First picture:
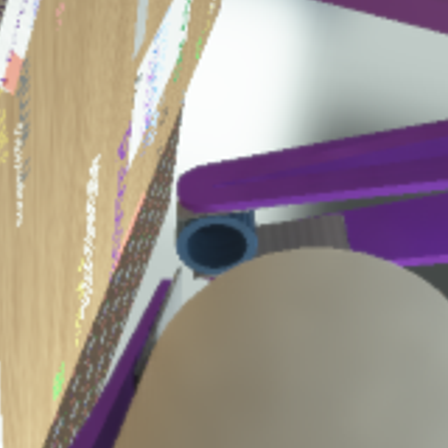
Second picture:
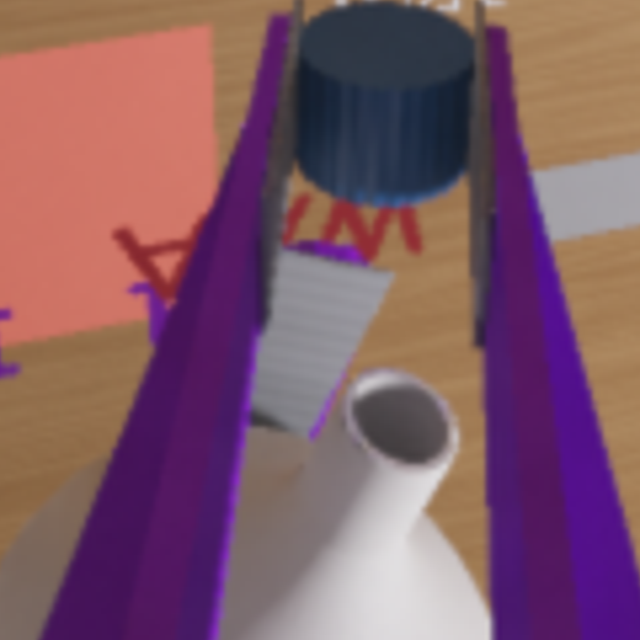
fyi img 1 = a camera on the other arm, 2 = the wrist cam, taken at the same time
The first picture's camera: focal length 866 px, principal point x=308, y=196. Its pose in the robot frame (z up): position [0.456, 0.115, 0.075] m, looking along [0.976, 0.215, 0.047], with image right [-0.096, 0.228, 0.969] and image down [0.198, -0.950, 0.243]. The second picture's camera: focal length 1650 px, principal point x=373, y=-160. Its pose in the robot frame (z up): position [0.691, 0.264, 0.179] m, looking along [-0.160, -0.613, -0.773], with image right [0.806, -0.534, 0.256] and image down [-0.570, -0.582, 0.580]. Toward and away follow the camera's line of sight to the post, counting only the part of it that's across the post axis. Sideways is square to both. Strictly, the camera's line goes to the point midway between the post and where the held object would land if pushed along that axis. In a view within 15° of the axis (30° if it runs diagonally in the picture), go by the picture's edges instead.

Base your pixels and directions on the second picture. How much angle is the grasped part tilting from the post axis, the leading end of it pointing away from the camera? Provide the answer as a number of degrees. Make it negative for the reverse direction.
-2
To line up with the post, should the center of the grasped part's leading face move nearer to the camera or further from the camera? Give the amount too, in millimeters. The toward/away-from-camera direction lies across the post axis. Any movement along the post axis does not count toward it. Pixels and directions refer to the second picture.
nearer, 21.3 mm
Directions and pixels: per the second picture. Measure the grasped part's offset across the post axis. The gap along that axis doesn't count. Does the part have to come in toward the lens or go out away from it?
in
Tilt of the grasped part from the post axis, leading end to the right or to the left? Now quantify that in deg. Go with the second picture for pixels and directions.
right, 20°
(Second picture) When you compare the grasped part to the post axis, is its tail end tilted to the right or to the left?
left
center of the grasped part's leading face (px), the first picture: x=216, y=246
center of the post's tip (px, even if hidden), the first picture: x=328, y=285
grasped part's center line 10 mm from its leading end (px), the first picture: x=215, y=216
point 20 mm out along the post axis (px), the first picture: x=331, y=244
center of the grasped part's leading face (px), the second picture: x=380, y=156
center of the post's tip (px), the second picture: x=400, y=418
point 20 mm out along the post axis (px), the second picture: x=483, y=274
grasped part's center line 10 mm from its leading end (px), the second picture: x=385, y=71
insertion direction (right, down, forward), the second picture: [-0.35, 0.80, 0.49]
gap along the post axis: 8.6 mm
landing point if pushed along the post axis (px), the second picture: x=351, y=213
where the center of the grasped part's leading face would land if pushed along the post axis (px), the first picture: x=210, y=264
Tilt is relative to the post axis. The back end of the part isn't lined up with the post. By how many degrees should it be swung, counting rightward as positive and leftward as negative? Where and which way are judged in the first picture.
+12°
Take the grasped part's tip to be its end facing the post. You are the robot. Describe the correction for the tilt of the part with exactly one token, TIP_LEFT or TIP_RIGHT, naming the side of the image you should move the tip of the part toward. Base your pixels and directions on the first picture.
TIP_LEFT
